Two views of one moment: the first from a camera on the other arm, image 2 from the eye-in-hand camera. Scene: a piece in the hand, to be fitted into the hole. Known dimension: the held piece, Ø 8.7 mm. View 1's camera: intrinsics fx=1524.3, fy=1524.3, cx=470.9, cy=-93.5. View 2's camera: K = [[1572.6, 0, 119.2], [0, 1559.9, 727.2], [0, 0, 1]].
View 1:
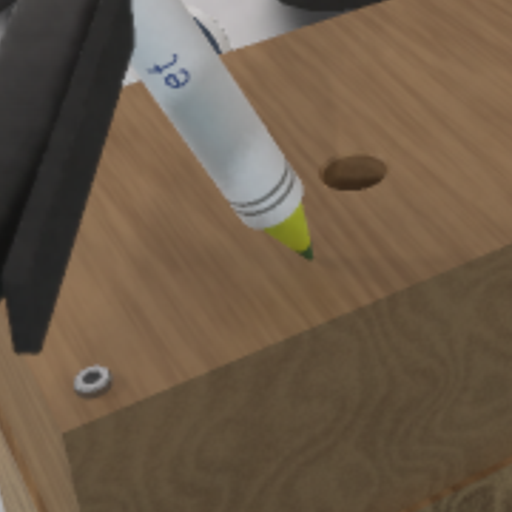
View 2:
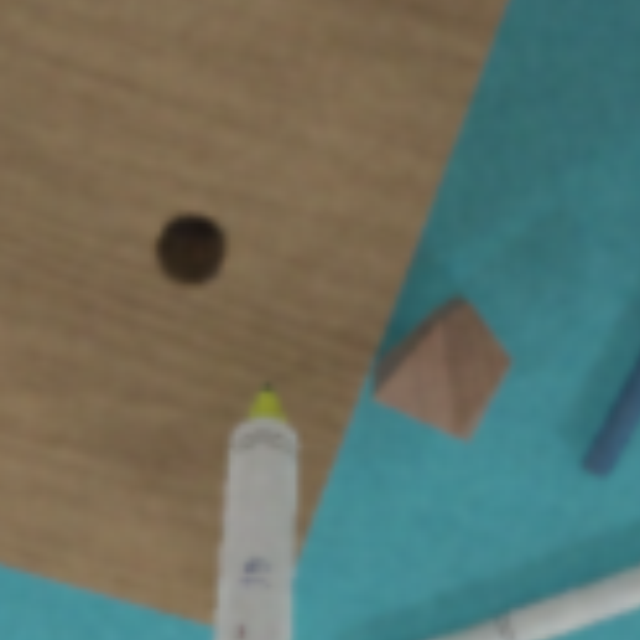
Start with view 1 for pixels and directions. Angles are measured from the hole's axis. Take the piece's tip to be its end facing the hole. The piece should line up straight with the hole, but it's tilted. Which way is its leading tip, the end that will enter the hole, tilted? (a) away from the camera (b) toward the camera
a

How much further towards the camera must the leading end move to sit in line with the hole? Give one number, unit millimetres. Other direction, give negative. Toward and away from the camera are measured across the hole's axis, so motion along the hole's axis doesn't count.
-19.3

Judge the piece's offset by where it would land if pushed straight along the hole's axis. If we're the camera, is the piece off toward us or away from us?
toward us

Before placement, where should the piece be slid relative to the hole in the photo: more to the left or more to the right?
It should be slid more to the right.

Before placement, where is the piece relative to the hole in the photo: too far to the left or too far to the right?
It's too far to the left.

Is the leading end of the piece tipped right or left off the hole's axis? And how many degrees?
Right, 18°

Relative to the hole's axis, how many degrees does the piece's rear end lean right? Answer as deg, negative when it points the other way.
-18
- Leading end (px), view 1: [310, 257]
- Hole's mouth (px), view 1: [354, 170]
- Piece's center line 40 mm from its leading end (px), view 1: [169, 52]
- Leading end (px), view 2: [267, 384]
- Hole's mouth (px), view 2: [191, 250]
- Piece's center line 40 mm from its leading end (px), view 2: [255, 596]
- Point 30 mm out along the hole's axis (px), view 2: [182, 305]
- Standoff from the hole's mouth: 0.3 mm
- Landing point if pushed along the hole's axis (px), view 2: [267, 383]
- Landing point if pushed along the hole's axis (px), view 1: [311, 259]
